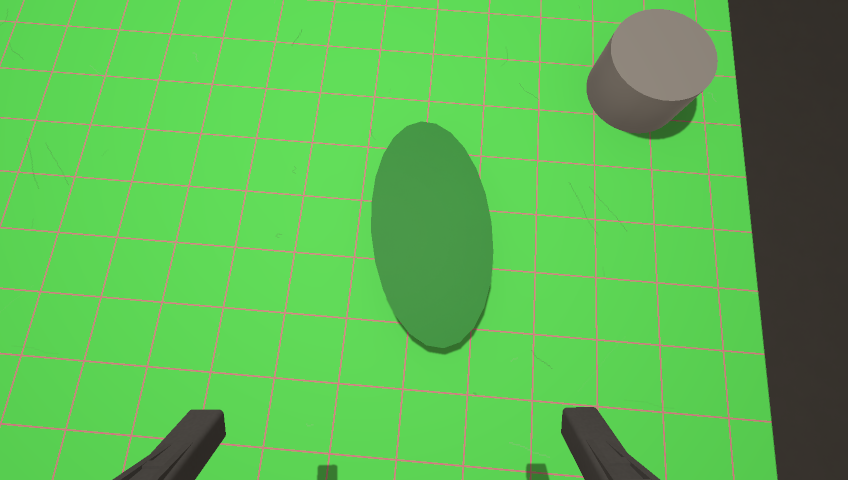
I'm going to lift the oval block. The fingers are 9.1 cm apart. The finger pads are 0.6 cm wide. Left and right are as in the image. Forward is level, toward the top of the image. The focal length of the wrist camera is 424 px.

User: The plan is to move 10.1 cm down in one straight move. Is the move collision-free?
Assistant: Yes
